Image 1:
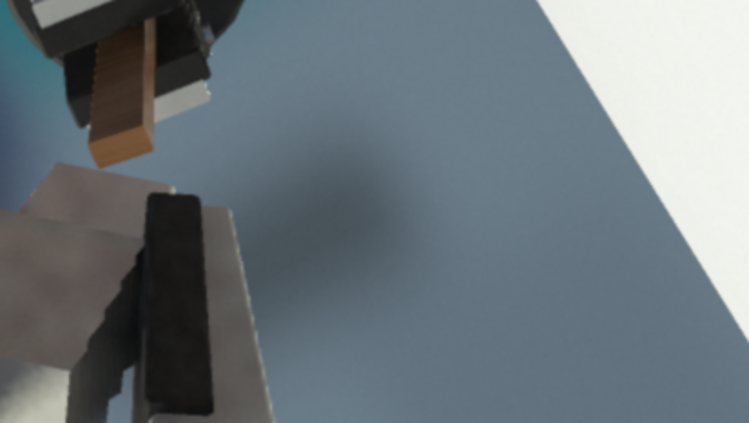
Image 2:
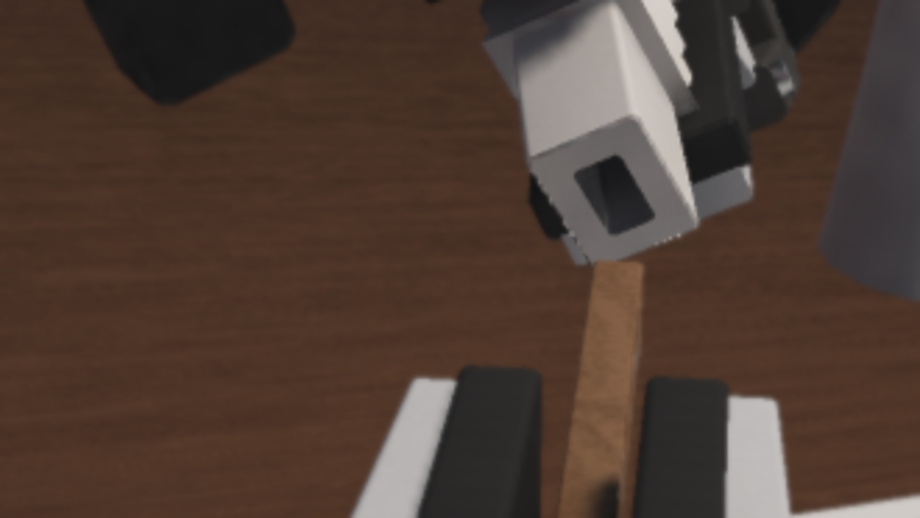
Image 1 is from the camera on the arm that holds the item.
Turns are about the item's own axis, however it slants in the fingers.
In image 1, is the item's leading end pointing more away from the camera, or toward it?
away

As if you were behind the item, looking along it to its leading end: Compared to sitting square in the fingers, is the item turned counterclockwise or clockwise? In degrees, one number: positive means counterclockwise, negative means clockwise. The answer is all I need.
-1
